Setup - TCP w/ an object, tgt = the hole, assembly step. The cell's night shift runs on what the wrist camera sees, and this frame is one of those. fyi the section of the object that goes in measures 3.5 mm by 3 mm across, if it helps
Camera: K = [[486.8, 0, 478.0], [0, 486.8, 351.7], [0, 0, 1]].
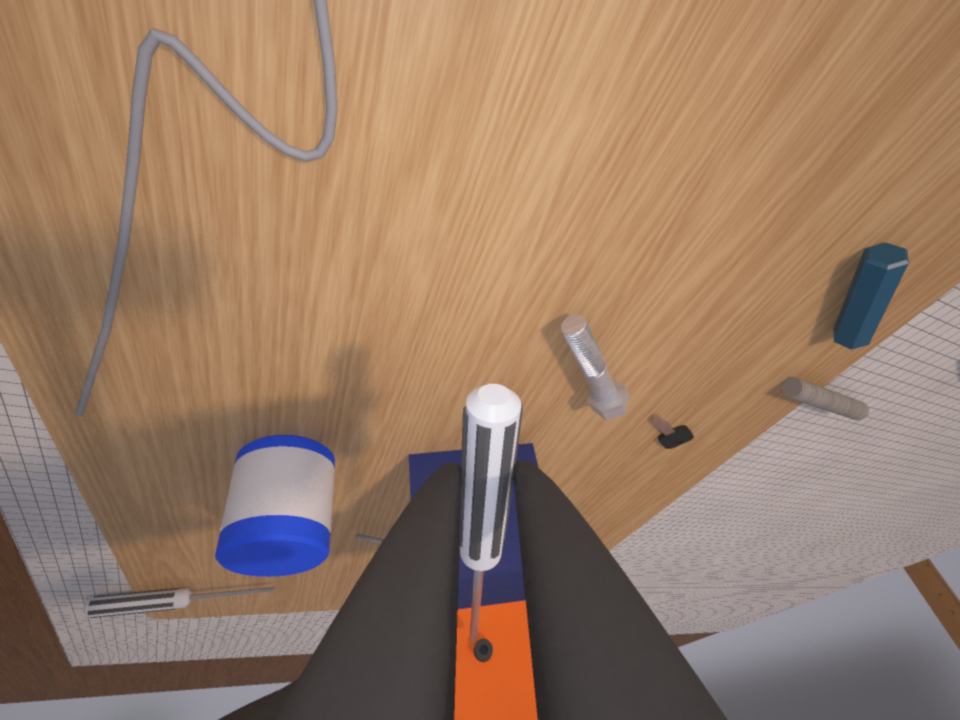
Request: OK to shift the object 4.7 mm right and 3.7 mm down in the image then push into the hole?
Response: No. Tilt the object's tail end 11 deg down in the image, pivoting on its leading end. Turn it 7 deg counterclockwise, as seen from its tail end. Then make that move, and guide it straight in.
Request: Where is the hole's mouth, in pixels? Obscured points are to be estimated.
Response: (483, 649)
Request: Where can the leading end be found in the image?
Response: (473, 638)
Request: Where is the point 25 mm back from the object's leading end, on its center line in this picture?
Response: (475, 610)
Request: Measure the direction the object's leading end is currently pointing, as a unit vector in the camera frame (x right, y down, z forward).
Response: [-0.05, 0.80, 0.60]
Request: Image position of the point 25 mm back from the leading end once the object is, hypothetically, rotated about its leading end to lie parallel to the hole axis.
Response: (475, 623)
